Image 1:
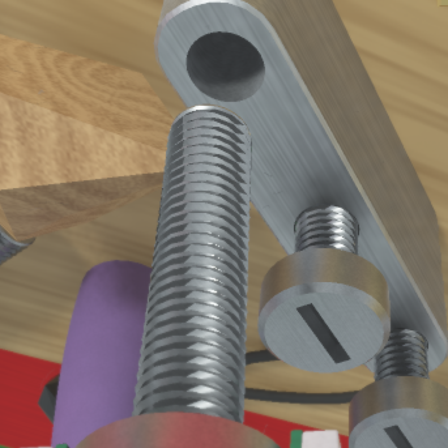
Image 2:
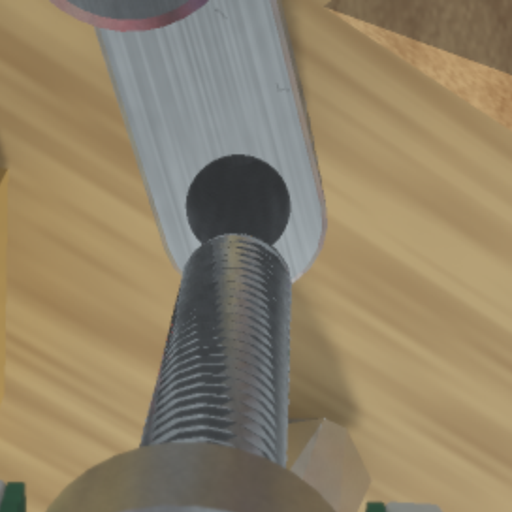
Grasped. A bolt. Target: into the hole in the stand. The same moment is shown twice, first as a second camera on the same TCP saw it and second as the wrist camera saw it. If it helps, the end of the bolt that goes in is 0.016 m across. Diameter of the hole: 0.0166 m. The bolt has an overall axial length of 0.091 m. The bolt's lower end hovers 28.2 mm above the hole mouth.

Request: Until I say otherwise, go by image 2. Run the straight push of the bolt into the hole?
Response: No. Tilt the bolt's rear end 3° right, pivoting on its tip. Move the bolt 2.5 mm towards the camera. Then push it straight in.
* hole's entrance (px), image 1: [225, 68]
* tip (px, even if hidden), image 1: [211, 137]
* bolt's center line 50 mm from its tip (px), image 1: [195, 328]
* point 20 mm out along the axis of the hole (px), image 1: [217, 123]
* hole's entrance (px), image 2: [238, 207]
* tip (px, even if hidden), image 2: [236, 286]
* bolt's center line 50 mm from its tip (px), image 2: [214, 448]
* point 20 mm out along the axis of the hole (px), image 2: [238, 249]
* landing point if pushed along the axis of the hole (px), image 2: [236, 223]
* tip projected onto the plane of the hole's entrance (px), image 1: [223, 57]
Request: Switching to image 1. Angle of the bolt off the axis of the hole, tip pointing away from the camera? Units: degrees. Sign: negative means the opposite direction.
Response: 1
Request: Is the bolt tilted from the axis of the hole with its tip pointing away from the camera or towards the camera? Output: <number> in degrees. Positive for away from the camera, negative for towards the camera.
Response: 1
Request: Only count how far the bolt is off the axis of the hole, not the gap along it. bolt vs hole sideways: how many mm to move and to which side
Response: 0.8 mm, right
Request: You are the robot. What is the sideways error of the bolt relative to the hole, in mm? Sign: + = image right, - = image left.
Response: -0.8 mm
